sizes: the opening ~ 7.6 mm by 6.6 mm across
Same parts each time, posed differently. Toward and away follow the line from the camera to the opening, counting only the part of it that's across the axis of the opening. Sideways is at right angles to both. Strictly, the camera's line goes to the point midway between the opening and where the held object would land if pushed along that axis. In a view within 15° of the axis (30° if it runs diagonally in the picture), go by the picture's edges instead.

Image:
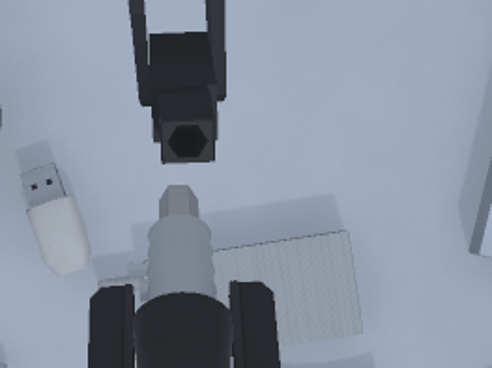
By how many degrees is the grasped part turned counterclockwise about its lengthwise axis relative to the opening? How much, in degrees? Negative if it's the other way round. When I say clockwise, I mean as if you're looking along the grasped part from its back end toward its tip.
0
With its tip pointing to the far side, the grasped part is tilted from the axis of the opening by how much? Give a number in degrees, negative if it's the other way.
1
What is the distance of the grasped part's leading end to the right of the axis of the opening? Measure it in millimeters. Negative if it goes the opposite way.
-2.6
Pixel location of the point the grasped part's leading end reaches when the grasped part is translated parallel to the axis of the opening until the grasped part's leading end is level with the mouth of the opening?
(172, 130)

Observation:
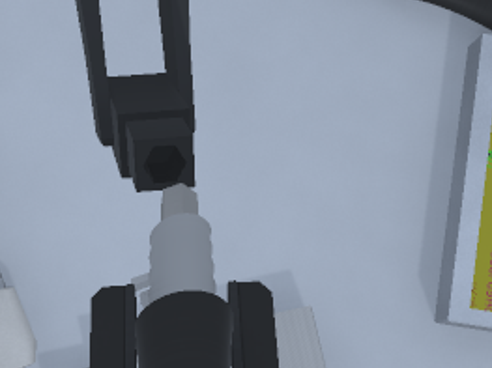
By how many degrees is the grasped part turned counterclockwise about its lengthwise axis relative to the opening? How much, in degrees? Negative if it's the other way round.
21
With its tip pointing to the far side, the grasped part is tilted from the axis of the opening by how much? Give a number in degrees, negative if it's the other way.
-5
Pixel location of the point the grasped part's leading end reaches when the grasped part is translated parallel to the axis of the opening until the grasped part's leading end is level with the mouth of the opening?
(171, 183)

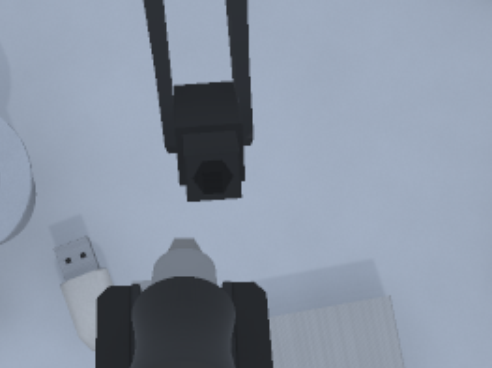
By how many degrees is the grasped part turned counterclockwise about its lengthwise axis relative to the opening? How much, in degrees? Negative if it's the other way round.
-3
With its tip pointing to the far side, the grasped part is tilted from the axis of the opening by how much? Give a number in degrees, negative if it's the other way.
12
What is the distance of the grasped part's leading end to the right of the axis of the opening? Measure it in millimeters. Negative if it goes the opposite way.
-6.1
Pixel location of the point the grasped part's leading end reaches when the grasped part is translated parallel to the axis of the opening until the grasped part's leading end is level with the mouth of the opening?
(183, 206)

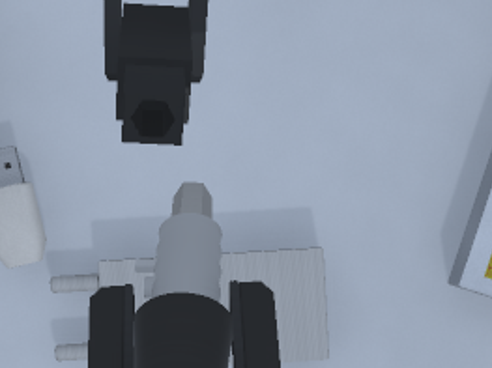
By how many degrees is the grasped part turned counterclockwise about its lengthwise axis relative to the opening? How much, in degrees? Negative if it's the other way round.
3
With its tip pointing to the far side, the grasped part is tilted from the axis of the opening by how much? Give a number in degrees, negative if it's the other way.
-1
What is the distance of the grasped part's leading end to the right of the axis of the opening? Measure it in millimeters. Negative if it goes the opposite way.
6.4
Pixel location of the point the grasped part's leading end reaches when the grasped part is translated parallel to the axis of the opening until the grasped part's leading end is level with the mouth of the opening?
(191, 170)

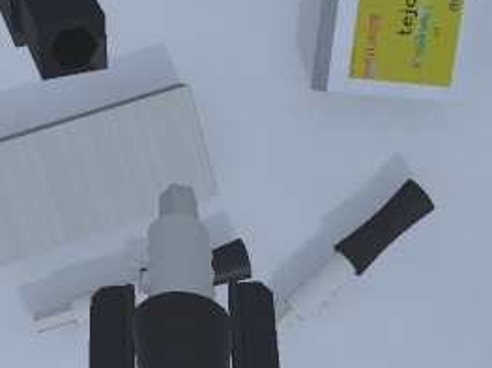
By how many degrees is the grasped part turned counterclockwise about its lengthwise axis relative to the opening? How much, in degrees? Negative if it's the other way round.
-15
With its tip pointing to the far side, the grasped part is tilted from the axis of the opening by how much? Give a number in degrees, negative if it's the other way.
19
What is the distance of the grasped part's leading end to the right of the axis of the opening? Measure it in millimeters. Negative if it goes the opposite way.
3.6
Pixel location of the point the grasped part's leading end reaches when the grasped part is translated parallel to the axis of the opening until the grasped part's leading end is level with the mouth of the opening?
(158, 162)

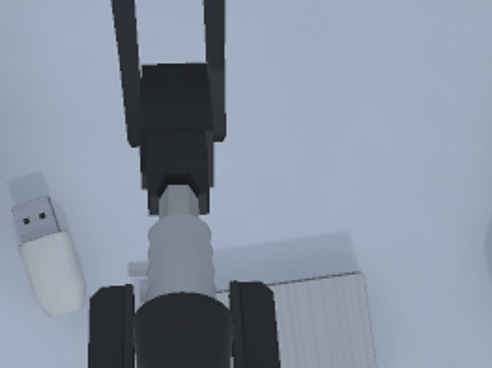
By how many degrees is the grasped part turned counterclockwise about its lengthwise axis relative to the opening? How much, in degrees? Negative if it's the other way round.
0
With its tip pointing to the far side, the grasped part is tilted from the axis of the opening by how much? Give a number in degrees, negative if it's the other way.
0
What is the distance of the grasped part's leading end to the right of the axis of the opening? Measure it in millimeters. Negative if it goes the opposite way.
0.0
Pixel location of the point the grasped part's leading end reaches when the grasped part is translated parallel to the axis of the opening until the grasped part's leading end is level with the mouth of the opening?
(178, 192)

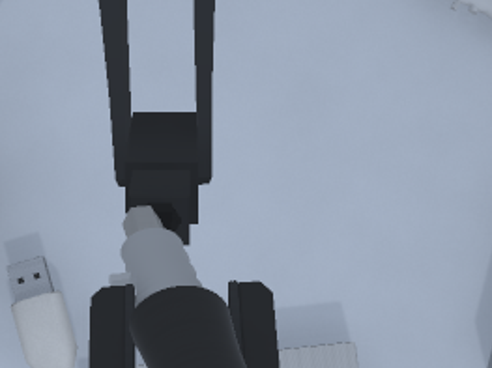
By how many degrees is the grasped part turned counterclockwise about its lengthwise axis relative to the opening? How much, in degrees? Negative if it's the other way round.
1
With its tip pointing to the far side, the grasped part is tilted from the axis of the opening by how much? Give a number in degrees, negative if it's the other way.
1
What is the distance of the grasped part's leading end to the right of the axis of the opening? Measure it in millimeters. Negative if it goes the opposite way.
-3.2
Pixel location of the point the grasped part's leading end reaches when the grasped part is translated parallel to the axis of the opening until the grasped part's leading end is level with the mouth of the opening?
(141, 214)

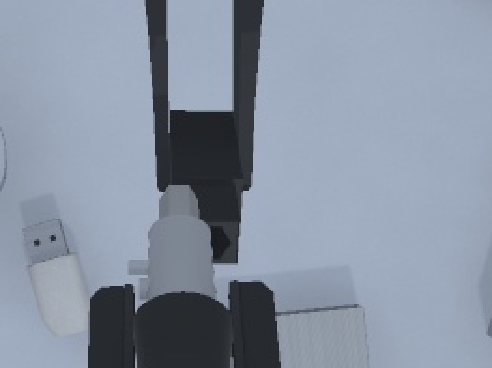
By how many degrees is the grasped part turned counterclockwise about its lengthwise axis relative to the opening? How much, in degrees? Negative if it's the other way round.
0
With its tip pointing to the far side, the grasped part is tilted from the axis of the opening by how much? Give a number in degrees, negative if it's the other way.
0
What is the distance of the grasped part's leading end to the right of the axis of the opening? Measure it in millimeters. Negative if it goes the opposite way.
-4.9
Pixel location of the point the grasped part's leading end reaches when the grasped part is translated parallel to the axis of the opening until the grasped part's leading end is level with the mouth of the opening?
(178, 186)
